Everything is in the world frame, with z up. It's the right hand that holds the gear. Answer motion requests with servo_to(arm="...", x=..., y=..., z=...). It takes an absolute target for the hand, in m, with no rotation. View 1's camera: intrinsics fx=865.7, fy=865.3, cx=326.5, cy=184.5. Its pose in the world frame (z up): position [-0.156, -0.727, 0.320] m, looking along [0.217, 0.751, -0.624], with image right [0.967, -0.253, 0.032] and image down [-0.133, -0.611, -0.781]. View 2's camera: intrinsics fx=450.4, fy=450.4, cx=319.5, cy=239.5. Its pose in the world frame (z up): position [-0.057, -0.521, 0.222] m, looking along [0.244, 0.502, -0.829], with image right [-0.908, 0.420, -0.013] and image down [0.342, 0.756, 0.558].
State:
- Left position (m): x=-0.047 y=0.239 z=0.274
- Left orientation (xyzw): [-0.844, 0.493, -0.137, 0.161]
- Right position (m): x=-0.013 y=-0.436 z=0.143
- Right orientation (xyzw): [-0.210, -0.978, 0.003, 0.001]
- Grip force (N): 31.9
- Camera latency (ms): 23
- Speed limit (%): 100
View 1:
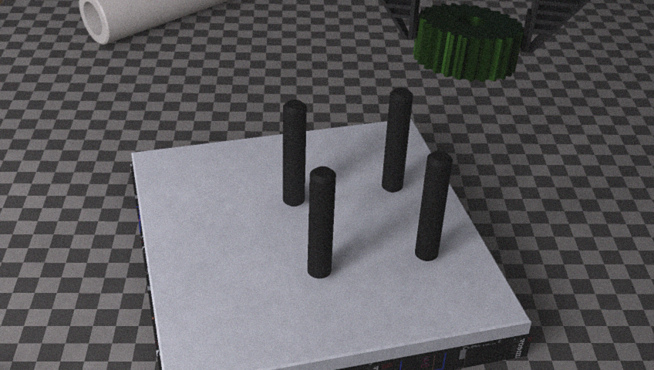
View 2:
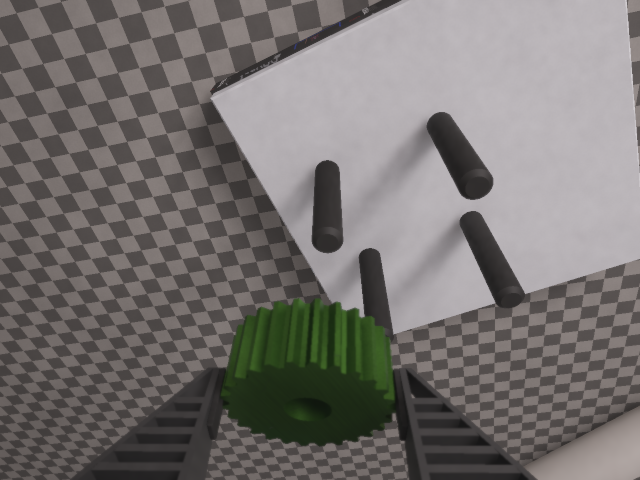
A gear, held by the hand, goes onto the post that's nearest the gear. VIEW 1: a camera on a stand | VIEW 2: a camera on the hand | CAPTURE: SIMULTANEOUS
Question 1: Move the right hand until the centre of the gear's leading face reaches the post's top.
servo_to(arm="right", x=-0.018, y=-0.436, z=0.094)
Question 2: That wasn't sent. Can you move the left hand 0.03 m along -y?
servo_to(arm="left", x=-0.047, y=0.209, z=0.274)
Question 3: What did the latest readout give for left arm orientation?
[-0.844, 0.493, -0.137, 0.161]
